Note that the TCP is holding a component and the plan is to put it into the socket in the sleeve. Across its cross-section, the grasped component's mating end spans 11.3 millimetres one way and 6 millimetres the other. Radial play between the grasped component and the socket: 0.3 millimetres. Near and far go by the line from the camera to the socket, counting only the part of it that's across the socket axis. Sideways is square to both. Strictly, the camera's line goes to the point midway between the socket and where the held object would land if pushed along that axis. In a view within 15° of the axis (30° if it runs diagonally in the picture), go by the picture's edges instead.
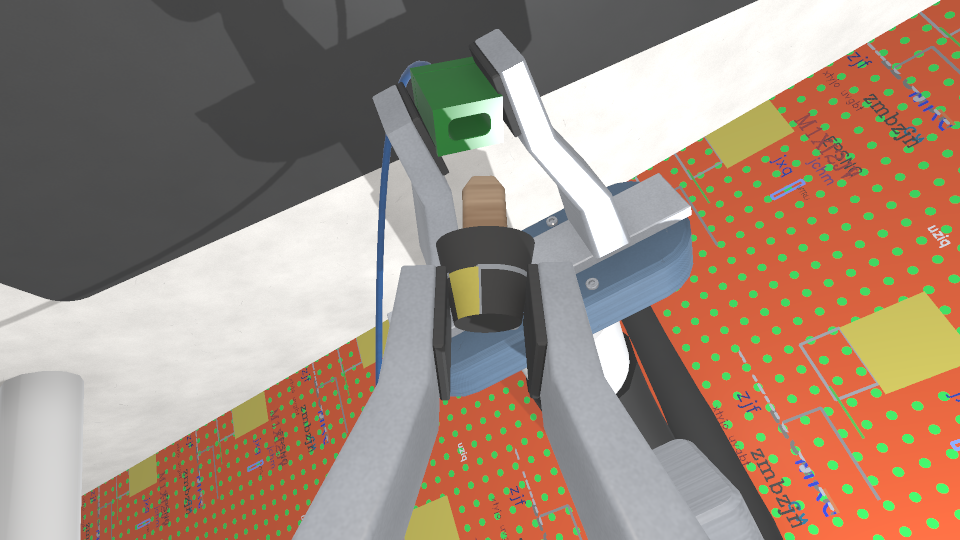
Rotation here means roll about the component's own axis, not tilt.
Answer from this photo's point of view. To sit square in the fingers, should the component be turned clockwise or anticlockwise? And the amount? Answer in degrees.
0 deg
